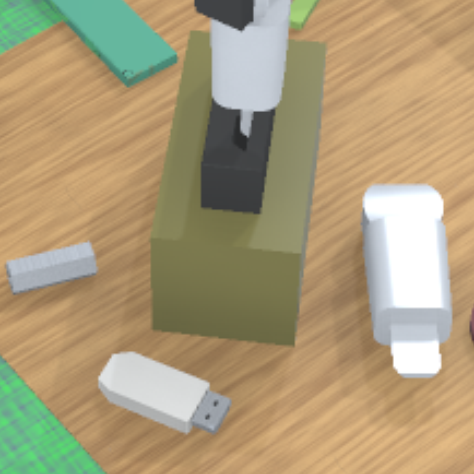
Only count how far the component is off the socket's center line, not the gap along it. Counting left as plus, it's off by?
-1.8 mm
